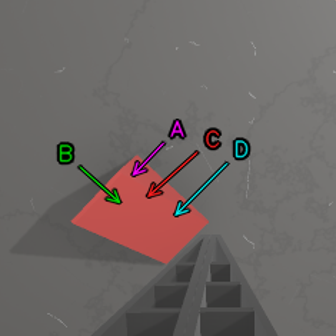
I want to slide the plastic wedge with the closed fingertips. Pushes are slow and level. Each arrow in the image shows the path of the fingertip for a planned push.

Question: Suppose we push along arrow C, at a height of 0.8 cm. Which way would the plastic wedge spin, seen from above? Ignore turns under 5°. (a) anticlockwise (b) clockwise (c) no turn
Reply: c
